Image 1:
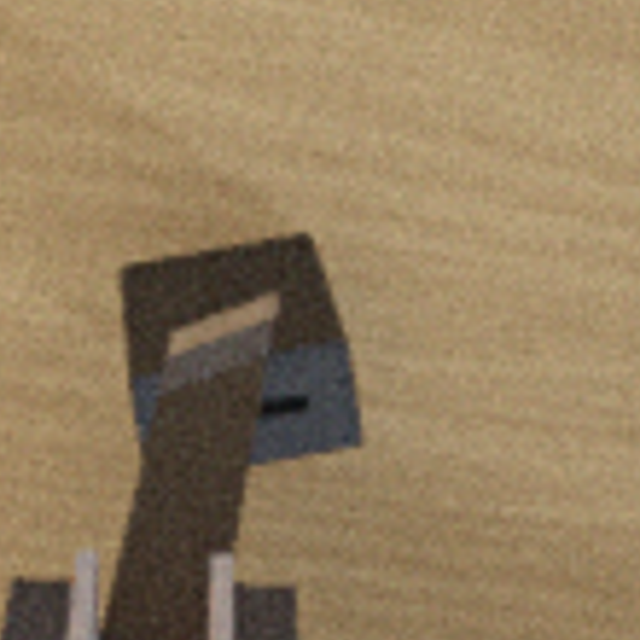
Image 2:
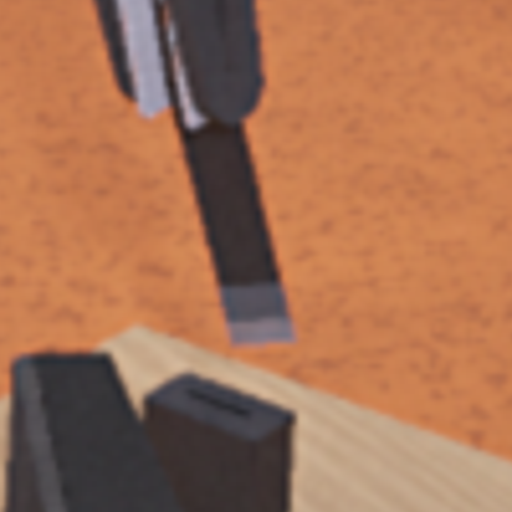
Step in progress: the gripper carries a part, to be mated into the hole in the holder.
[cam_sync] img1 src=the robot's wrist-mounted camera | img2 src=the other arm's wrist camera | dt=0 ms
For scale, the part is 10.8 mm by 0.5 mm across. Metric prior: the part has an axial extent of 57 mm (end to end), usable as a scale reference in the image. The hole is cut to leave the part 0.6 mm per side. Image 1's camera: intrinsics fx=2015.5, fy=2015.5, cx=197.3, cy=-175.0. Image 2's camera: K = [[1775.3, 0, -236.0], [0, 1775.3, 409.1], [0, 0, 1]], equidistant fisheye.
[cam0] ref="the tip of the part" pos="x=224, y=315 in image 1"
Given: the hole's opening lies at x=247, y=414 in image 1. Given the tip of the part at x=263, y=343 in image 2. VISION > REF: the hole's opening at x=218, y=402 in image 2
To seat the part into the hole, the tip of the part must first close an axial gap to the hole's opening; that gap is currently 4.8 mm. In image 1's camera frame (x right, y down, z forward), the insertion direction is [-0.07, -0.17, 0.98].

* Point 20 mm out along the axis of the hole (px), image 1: x=269, y=519
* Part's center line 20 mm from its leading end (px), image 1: x=198, y=445
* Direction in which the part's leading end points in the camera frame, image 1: [0.12, -0.31, 0.94]
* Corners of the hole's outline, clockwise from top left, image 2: x=184, y=392, x=190, y=388, x=253, y=412, x=247, y=416
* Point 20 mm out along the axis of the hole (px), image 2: x=221, y=281
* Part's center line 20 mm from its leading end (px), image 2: x=235, y=225
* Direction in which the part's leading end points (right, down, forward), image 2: [0.32, 0.87, 0.37]
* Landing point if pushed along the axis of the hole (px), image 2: x=262, y=371
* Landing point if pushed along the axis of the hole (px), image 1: x=220, y=295
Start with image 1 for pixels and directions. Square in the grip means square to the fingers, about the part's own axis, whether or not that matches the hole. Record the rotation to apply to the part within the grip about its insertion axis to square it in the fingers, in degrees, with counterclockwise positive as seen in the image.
-28°
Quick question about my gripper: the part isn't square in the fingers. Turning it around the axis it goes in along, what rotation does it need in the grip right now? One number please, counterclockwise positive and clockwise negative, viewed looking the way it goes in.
-28°
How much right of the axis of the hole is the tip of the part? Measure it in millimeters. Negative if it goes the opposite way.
0
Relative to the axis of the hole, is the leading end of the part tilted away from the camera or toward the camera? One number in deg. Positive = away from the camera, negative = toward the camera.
-6
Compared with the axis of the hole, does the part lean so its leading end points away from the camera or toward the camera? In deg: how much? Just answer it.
Toward, 6°
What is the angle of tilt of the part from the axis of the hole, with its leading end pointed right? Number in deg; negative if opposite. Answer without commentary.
+13
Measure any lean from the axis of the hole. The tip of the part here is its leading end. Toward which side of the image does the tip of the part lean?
Right
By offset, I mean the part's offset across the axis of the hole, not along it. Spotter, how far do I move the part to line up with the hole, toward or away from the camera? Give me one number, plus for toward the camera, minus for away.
-13 mm
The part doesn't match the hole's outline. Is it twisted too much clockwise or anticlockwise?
anticlockwise
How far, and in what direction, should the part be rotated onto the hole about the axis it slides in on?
18 degrees clockwise
